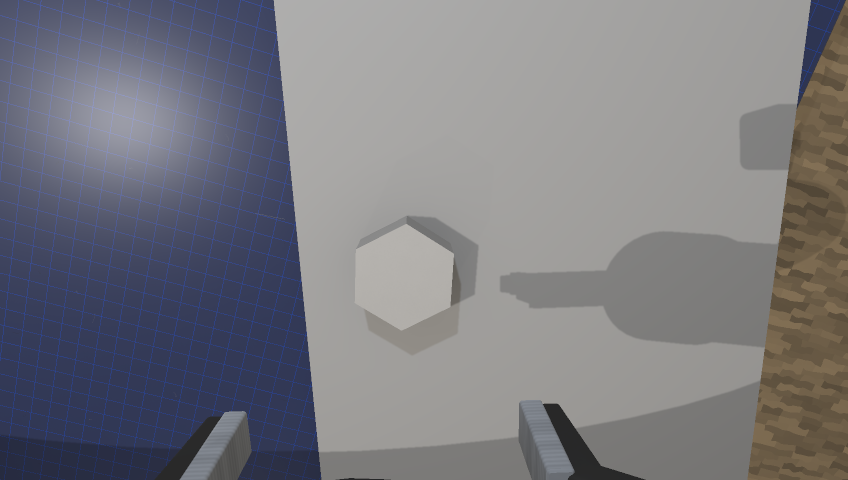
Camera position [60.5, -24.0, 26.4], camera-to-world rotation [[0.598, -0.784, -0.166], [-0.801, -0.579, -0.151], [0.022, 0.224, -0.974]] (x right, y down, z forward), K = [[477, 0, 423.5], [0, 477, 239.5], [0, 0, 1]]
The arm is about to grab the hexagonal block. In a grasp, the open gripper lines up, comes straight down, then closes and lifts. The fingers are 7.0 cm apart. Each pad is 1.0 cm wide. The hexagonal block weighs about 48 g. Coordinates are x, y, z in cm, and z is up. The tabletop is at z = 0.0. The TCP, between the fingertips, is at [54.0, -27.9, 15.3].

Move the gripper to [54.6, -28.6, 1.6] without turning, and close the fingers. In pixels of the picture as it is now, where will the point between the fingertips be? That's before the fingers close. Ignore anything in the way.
[416, 271]

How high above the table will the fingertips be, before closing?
1.6 cm

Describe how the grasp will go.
It's held firmly, and lifts cleanly.

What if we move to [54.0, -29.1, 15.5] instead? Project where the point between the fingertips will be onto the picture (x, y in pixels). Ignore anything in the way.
[422, 455]

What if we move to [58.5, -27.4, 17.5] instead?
[486, 316]

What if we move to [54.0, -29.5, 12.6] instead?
[429, 401]

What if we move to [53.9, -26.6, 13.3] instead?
[349, 366]
